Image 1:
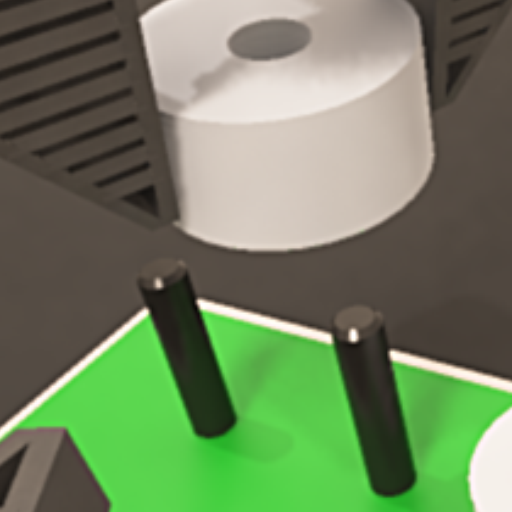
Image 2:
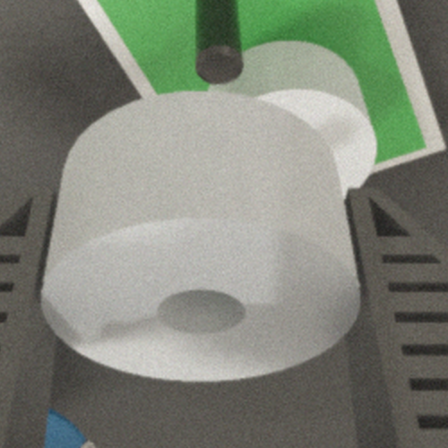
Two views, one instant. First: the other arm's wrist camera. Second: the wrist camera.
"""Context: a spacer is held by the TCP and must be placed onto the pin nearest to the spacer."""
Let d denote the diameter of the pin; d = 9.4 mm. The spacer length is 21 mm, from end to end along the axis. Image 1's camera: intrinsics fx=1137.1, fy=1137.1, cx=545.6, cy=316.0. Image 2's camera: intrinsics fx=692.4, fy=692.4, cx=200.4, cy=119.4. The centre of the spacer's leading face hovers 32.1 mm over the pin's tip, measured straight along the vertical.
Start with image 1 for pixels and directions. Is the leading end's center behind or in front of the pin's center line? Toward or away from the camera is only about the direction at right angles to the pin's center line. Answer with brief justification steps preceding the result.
Image 1: leading end at (295, 163), pin at (354, 318)
Image 2: leading end at (200, 188), pin at (219, 69)
Let g be the gap along the axis, d the offset away from image 1's camera, and s the offset to the right in image 1
s ≈ -3.3 mm
In image 1 it looks 25.1 mm out along the axis: 0.81 g + 0.58 d + 0.01 s = 25.1
In image 2 it looks 18.4 mm out along the axis: 0.57 g - 0.74 d + 0.35 s = 18.4
Solving: g = 32.2 mm, d = -1.6 mm
Answer: in front
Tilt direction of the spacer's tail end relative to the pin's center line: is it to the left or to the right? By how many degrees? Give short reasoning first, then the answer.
Leading end at (295, 163)
20 mm back along its center line: (271, 47)
If it were straight, that would be at (264, 41)
The difference has a component of 5.7 px to the right
At about 7.18 px/mm, that's 5.7 / 7.18 = 0.8 mm
Its tail end leans asin(0.8 / 20) = 2° that way, so its leading end points to the left
Answer: 2° right
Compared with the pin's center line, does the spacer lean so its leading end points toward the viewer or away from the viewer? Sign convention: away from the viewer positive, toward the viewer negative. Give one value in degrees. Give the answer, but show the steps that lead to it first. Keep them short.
If it were straight, the spacer would be seen about 62° from end-on
It's seen about 56° from end-on
Its tail end leans 62 - 56 = 6° toward the viewer, so its leading end points away from the viewer
Answer: 6
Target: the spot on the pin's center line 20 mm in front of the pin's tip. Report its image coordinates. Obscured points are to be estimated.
(331, 220)
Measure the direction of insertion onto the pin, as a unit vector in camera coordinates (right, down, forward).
[0.09, 0.79, 0.61]
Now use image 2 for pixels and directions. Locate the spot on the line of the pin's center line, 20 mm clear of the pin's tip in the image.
(222, 136)
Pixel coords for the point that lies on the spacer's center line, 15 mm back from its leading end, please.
(200, 272)
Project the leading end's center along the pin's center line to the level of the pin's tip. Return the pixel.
(200, 70)
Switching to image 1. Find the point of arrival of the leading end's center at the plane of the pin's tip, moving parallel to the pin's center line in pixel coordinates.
(336, 328)
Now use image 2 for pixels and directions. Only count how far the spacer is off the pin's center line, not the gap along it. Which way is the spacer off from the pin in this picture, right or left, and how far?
Left, 3.7 mm
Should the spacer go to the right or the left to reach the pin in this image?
The right
